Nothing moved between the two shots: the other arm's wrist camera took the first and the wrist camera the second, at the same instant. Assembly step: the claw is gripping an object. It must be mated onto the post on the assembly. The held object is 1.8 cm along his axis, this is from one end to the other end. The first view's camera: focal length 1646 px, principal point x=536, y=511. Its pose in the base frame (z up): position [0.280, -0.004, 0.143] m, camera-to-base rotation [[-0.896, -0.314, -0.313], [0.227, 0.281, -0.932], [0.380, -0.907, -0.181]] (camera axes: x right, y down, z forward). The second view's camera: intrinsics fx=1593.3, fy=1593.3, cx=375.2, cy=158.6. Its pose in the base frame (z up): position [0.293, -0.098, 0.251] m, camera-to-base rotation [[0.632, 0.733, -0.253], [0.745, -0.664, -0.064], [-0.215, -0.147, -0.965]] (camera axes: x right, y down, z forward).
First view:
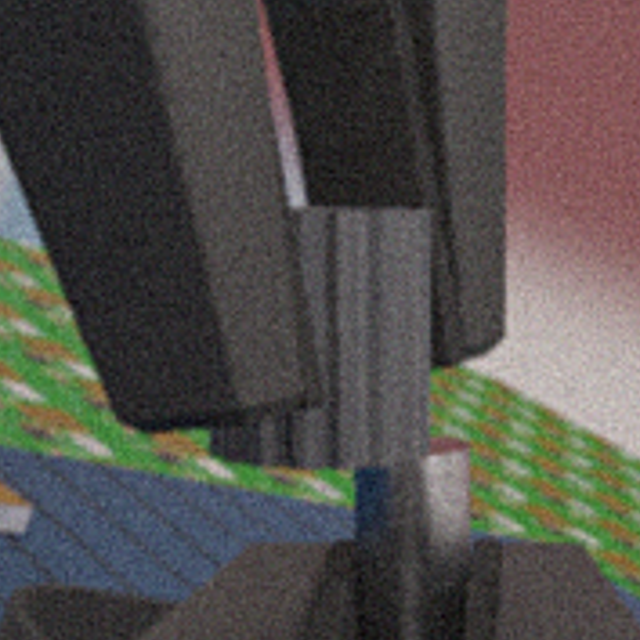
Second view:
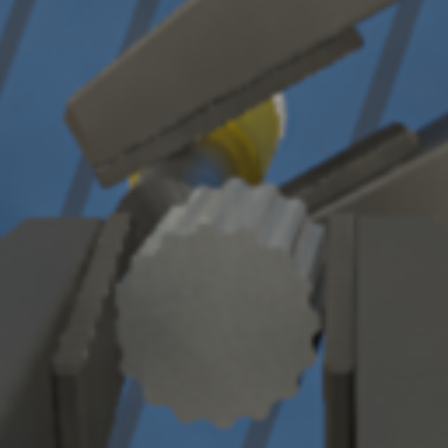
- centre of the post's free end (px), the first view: x=411, y=445
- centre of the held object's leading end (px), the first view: x=319, y=451
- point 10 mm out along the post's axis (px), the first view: x=408, y=314
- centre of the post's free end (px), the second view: x=162, y=229
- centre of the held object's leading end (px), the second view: x=242, y=270
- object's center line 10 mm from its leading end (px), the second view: x=227, y=300
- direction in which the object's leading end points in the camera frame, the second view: [0.04, -0.18, 0.98]
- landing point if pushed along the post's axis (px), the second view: x=243, y=268
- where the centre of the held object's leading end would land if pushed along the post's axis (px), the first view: x=319, y=457
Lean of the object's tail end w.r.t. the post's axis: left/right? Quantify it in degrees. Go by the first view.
1° right
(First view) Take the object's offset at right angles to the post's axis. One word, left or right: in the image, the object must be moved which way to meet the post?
right
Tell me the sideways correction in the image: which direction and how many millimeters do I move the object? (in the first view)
Right, 6.8 mm
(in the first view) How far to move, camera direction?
3.7 mm away from the camera.
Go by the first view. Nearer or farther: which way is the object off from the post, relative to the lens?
Nearer
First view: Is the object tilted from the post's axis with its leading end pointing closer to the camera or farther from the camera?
closer
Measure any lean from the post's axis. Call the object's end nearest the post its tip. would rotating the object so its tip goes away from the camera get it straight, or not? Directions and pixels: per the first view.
yes
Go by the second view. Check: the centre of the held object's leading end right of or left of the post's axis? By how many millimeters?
6.9 mm right
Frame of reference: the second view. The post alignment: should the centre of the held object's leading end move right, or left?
left
